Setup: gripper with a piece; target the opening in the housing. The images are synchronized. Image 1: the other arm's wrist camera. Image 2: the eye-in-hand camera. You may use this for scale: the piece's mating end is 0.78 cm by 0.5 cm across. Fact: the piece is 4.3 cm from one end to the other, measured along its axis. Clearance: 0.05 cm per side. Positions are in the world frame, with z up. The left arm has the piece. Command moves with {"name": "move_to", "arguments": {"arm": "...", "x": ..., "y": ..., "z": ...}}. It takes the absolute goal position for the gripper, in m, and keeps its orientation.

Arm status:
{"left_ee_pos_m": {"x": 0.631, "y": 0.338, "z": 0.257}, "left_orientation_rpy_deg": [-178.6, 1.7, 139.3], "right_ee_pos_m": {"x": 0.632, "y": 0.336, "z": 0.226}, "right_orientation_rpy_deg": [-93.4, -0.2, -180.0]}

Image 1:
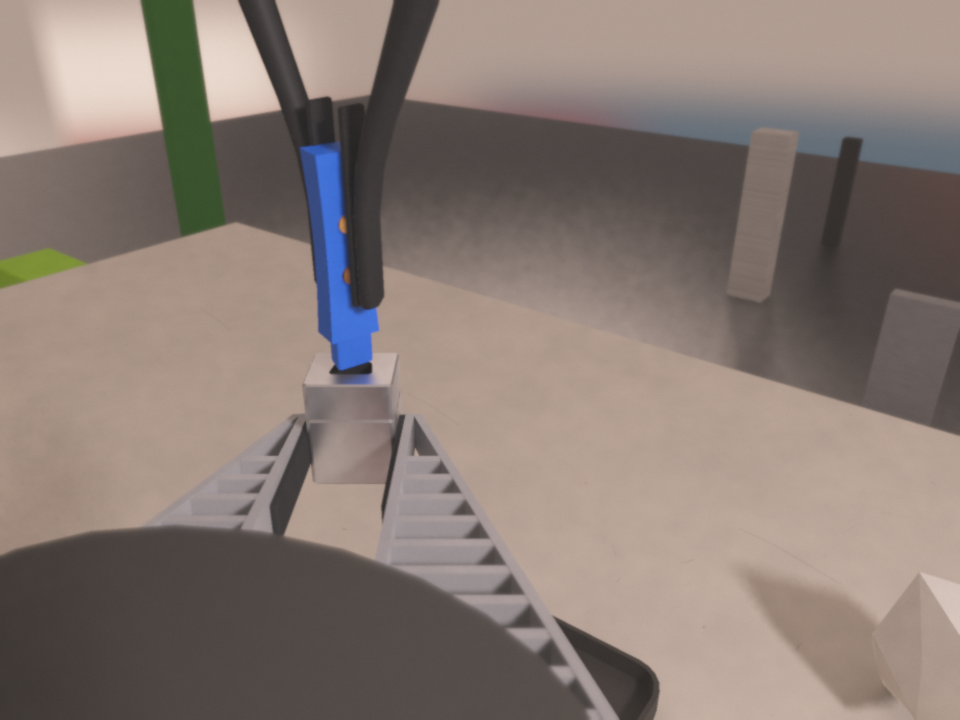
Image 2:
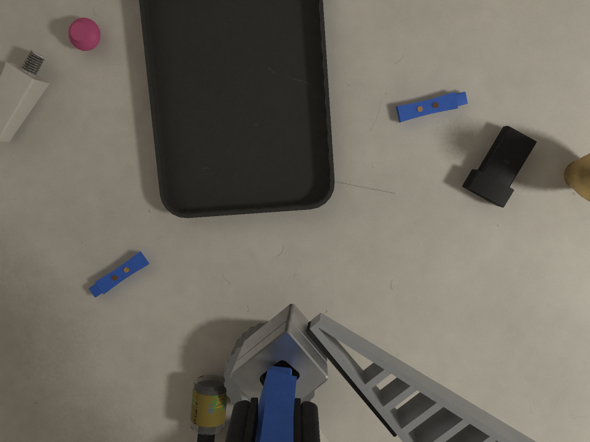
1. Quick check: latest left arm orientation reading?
[-178.6, 1.7, 139.3]

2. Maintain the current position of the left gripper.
{"name": "move_to", "arguments": {"arm": "left", "x": 0.631, "y": 0.338, "z": 0.257}}
